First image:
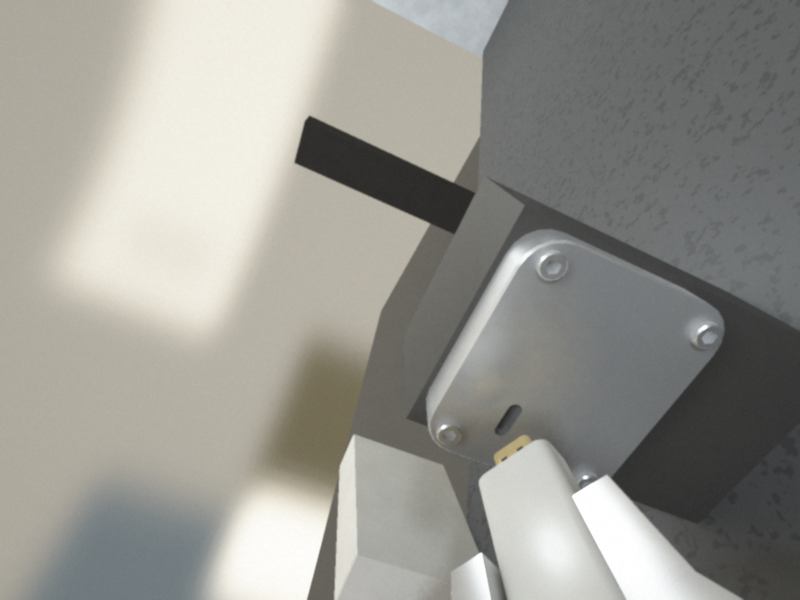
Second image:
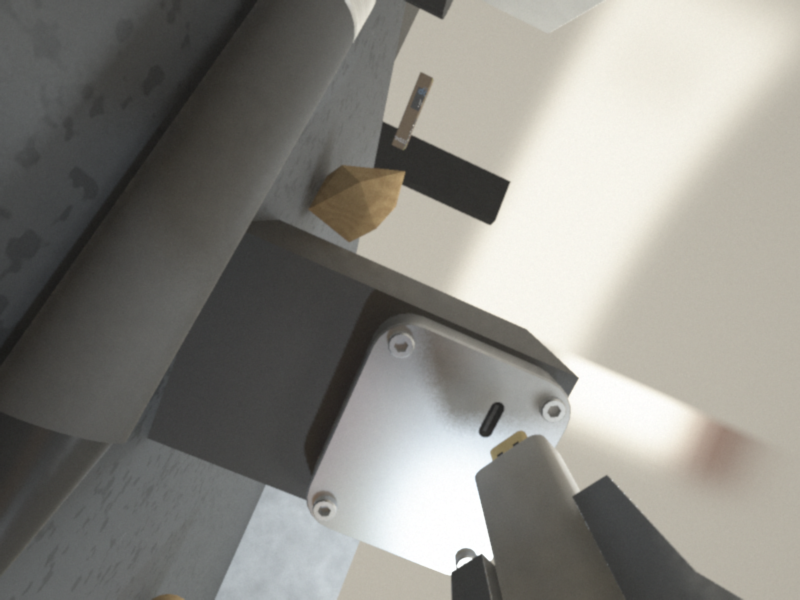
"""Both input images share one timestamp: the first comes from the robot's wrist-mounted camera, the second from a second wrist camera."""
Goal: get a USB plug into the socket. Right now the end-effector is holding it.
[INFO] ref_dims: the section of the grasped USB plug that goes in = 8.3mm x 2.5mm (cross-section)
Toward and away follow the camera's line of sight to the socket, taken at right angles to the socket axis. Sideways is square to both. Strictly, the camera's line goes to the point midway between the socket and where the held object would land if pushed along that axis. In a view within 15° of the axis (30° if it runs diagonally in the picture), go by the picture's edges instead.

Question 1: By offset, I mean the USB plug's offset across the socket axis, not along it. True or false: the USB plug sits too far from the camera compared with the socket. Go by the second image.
True
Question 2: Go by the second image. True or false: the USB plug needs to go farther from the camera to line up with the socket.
False
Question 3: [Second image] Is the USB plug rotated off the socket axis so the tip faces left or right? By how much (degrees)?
right, 2 degrees
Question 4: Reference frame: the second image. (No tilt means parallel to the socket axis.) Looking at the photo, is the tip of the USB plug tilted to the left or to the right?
To the right.
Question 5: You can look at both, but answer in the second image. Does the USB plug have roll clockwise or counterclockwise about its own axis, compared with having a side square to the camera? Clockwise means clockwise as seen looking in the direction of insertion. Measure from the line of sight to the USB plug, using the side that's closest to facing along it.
counterclockwise
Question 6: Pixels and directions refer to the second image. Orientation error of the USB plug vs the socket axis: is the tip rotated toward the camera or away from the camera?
toward
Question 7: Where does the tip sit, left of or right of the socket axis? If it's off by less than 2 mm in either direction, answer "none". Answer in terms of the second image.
none
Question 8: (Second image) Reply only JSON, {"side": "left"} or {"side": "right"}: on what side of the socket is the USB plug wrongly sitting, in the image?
{"side": "right"}
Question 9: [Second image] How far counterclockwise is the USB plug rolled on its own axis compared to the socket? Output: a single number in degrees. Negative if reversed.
-26
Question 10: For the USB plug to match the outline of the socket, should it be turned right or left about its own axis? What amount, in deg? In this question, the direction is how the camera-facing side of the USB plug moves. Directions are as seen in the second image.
left, 26 degrees
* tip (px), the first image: (511, 447)
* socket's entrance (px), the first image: (508, 420)
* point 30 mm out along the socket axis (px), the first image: (552, 546)
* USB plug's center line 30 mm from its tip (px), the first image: (567, 588)
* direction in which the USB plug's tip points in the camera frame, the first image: [0.00, -0.30, 0.95]
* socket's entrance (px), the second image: (491, 419)
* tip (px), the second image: (507, 443)
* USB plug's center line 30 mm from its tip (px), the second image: (561, 582)
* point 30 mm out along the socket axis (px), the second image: (532, 513)
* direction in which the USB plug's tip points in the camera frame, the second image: [0.00, -0.30, 0.95]
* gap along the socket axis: 9 mm
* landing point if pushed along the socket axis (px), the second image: (497, 421)
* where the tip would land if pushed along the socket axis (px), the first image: (501, 418)
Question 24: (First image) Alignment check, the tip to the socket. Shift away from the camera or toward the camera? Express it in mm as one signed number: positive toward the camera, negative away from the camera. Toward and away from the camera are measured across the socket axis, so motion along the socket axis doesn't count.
-1
